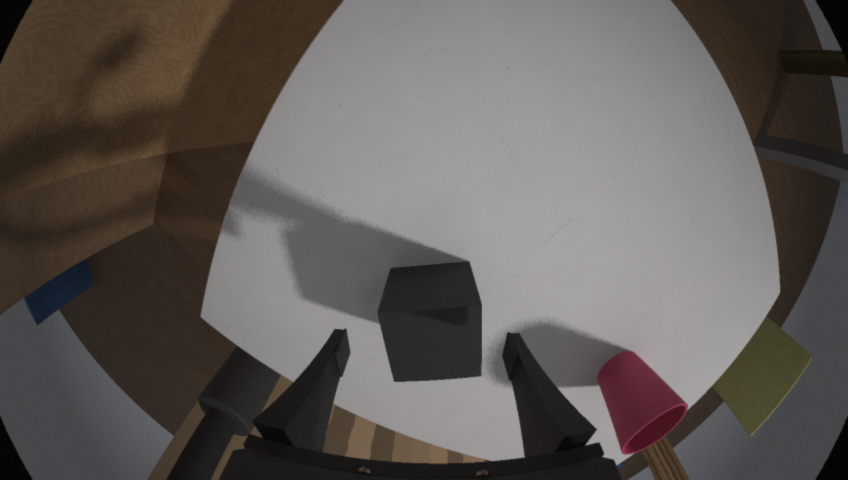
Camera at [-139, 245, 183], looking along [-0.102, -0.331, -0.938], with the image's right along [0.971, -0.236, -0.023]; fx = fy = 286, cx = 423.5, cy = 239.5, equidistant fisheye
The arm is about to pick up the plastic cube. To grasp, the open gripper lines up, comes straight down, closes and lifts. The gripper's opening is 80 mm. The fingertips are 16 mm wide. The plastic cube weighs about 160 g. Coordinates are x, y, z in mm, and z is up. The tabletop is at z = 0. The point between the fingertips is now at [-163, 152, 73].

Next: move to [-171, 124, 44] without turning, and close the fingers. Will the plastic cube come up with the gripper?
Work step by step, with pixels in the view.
Open fingertips: [364, 345] and [487, 348]
Their height above the table: 44 mm
Way in: clear.
The fingers overlap it by 13 mm from their tips.
Width at the pads: 56 mm
Once gripped, the pads press on it head-on.
Weight: about 160 g
Center of mass: [433, 320], 12 mm horizontally from the middle of where it's gripped
The pads can hold that.
Answer: Yes

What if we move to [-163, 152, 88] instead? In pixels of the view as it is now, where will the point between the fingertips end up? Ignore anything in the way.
[426, 365]

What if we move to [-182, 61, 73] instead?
[429, 437]
